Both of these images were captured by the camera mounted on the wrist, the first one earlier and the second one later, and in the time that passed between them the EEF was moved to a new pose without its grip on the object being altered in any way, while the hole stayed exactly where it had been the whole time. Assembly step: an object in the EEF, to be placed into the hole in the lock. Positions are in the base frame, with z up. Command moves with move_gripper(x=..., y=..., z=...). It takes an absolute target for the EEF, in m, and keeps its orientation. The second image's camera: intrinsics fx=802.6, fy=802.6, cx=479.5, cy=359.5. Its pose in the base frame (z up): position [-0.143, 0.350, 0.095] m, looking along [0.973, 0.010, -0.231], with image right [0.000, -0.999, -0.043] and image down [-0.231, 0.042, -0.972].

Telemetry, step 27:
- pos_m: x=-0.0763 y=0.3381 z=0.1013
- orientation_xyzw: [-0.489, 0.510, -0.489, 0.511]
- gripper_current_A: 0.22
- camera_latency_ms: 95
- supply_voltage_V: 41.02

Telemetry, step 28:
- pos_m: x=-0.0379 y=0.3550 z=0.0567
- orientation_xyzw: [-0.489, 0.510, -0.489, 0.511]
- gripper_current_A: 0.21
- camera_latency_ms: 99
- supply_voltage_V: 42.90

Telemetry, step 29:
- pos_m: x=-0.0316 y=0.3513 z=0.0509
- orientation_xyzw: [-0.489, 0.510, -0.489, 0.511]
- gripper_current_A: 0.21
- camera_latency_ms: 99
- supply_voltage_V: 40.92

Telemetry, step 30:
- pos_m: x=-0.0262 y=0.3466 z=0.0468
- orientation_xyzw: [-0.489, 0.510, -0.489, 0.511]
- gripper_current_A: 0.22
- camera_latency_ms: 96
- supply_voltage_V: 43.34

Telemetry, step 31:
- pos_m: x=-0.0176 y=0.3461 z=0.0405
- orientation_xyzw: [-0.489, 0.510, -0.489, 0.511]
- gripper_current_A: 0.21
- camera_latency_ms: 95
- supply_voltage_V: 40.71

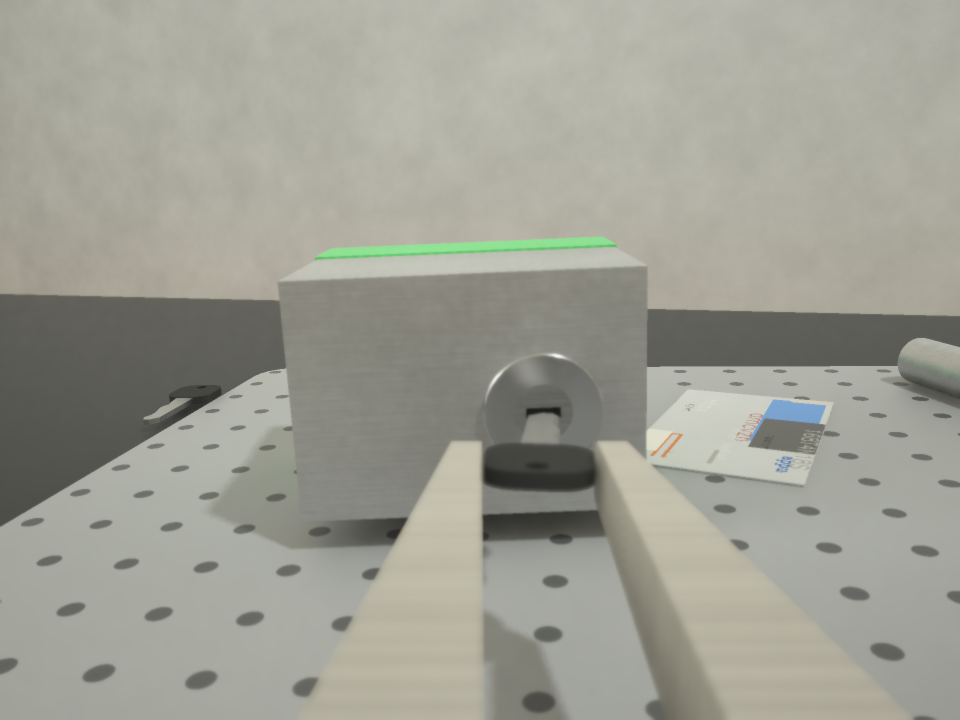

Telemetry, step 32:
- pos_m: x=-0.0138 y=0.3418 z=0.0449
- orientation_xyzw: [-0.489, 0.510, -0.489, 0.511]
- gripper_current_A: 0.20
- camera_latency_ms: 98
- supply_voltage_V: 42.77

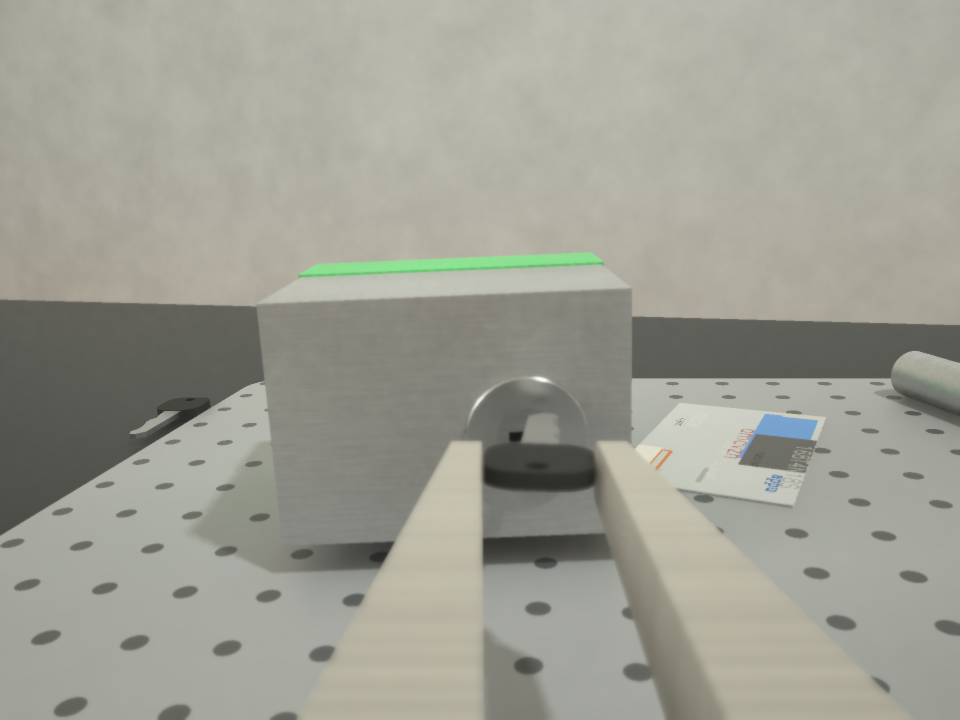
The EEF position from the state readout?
x=-0.0138 y=0.3418 z=0.0449
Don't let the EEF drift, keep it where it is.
move_gripper(x=-0.0138, y=0.3418, z=0.0449)
